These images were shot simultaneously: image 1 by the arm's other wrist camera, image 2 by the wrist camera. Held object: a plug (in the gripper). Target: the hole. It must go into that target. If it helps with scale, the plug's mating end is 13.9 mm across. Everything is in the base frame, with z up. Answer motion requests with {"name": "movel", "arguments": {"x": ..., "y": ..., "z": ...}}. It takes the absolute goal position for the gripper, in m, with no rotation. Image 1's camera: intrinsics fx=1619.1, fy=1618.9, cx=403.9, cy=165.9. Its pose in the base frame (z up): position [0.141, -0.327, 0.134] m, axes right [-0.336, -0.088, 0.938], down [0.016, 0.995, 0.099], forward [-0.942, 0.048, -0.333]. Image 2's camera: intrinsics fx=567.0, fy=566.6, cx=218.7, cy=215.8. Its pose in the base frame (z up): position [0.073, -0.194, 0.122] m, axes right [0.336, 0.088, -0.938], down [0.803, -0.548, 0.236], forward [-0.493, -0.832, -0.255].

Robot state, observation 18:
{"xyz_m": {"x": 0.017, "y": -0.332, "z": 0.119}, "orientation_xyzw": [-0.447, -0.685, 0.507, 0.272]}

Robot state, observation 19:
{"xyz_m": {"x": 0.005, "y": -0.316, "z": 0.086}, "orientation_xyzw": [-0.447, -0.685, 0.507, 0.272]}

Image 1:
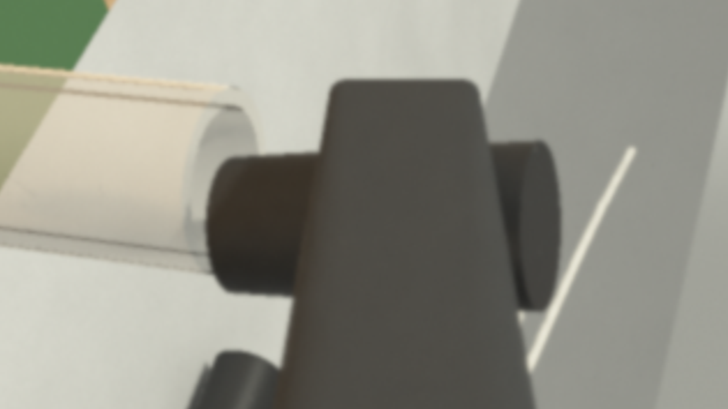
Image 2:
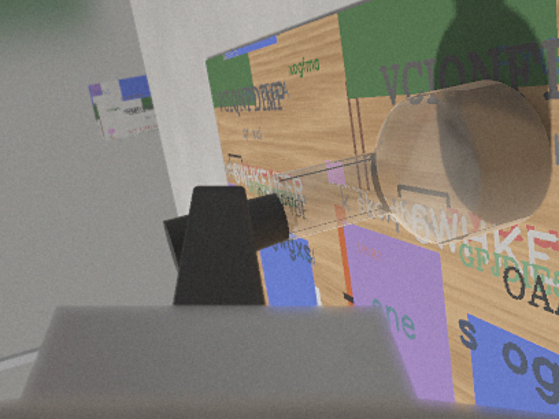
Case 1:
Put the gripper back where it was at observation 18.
{"name": "movel", "arguments": {"x": 0.017, "y": -0.332, "z": 0.119}}
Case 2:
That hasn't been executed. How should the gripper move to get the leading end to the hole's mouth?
{"name": "movel", "arguments": {"x": 0.000, "y": -0.320, "z": 0.083}}
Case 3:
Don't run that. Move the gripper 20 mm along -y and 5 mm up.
{"name": "movel", "arguments": {"x": 0.005, "y": -0.336, "z": 0.091}}
